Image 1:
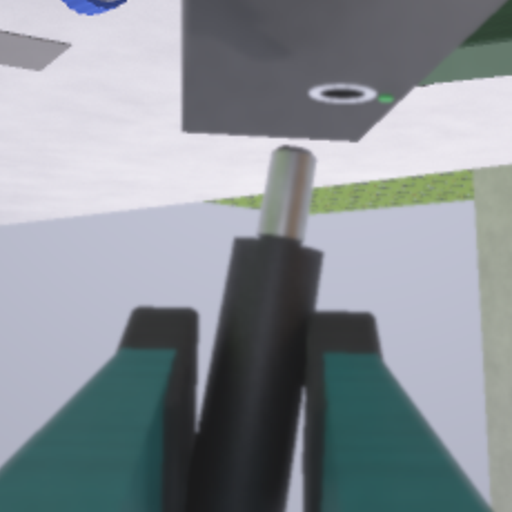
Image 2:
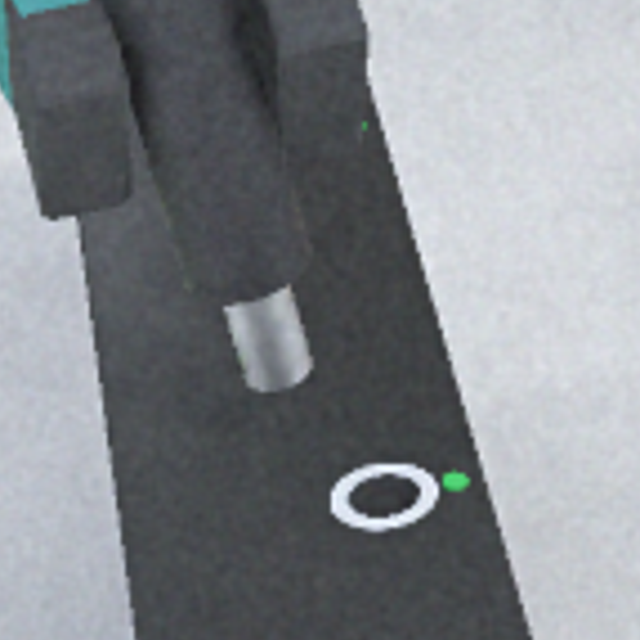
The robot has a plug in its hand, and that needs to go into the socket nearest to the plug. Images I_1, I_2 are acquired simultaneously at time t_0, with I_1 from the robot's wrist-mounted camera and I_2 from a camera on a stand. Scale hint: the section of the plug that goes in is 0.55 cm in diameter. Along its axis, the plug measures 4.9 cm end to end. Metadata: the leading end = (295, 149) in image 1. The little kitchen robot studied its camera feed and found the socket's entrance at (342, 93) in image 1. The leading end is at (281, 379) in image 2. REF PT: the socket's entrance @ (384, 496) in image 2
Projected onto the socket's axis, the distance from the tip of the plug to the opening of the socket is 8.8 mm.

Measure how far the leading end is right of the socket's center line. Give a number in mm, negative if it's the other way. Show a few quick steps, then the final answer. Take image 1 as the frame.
Leading end at (295, 149), socket at (342, 93)
Gap along the axis ≈ 8.8 mm
Pushed straight in, it lands at (297, 78)
Its miss has a component of 45.2 px left
Scale that way ≈ 7.86 px/mm
Offset = 45.2 / 7.86 = 5.8 mm
Final answer: -5.8
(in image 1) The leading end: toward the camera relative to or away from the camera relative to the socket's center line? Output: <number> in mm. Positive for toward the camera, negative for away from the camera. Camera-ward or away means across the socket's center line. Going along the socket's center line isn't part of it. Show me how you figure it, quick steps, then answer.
Image 1: leading end at (295, 149), socket at (342, 93)
Image 2: leading end at (281, 379), socket at (384, 496)
Let g be the gap along the axis, d the offset away from image 1's camera, and s the offset to the right in image 1
s ≈ -5.7 mm
In image 1 it looks 6.6 mm out along the axis: 0.97 g + 0.26 d + 0.01 s = 6.6
In image 2 it looks 10.3 mm out along the axis: 0.82 g - 0.56 d + 0.13 s = 10.3
Solving: g = 8.7 mm, d = -6.9 mm
Final answer: +6.9
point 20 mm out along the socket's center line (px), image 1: (340, 254)
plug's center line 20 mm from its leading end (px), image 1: (264, 331)
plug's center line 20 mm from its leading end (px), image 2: (220, 172)
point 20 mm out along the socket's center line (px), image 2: (360, 285)
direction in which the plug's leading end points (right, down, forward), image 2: [0.20, 0.88, 0.43]
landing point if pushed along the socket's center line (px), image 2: (292, 469)
